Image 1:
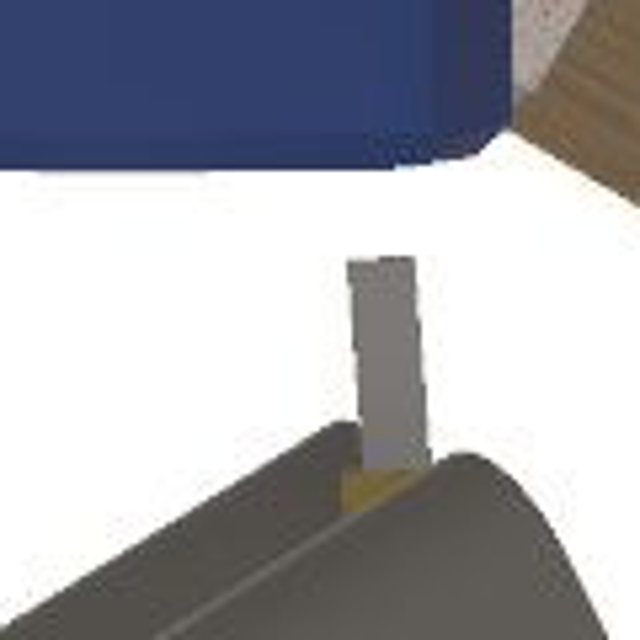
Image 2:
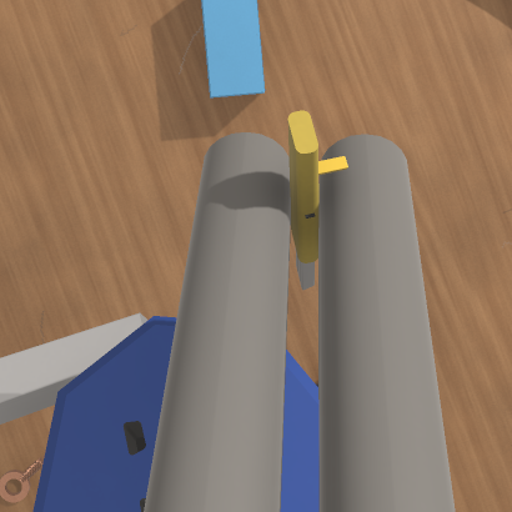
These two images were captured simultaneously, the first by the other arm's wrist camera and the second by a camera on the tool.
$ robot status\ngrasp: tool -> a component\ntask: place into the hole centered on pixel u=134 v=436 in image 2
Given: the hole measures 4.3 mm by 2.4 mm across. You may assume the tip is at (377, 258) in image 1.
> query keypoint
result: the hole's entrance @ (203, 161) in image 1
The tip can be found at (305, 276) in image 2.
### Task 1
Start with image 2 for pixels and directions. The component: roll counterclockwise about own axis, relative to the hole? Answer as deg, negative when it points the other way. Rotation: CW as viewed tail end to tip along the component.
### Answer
-5
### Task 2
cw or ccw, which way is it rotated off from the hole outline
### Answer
cw
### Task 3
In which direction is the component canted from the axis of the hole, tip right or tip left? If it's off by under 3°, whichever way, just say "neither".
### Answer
neither
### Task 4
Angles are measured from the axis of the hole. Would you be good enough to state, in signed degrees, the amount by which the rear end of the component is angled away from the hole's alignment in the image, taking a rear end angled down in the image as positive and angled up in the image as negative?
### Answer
-4°
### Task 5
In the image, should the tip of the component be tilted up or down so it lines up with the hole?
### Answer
up
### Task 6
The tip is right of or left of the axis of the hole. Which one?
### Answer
Right
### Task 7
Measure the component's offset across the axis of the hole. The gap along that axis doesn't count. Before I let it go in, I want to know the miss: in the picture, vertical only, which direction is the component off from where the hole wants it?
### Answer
Up
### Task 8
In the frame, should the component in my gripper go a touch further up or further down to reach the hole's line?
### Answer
down
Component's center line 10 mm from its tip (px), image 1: (392, 442)
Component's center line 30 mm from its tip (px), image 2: (303, 170)
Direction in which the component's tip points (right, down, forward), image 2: [0.01, 0.58, 0.82]
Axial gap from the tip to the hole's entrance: 6.4 mm
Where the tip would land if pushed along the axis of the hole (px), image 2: (305, 291)
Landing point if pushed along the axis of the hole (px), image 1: (376, 140)
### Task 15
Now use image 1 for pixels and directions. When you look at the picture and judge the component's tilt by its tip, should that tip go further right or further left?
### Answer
The tip should go further right.
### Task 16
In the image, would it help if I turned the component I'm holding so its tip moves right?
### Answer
Yes
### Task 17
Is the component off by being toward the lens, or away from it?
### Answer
Away from the lens, 28.5 mm.
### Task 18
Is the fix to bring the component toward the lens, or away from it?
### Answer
Toward the lens, 28.5 mm.
